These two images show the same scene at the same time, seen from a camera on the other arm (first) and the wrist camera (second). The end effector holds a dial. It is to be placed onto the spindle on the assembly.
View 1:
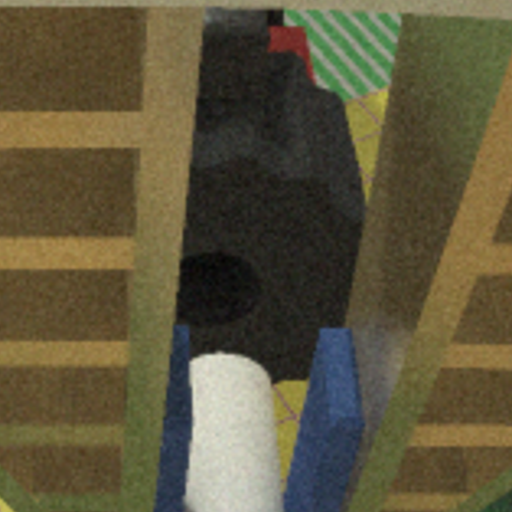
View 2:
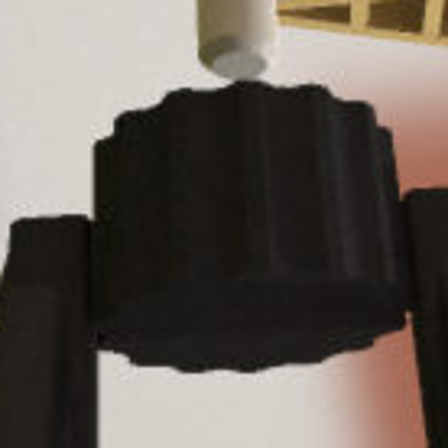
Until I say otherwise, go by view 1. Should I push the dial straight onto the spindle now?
Yes. It's lined up and straight, so slide it straight on.
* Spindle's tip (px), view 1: (217, 378)
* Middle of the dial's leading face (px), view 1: (210, 290)
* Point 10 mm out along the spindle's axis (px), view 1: (210, 291)
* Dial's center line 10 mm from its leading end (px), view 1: (203, 213)
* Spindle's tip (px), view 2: (239, 66)
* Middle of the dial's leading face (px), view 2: (244, 153)
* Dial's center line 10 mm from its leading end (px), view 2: (250, 248)
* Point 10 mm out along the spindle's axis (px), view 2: (244, 153)
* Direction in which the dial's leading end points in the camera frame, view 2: [-0.11, -0.87, 0.48]
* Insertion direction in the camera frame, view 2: [-0.11, -0.87, 0.48]
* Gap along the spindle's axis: 0.010 m
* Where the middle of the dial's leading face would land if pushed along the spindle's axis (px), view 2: (239, 66)
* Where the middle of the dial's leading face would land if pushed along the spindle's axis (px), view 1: (217, 378)

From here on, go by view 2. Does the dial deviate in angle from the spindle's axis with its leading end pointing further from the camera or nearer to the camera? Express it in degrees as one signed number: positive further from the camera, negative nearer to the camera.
0
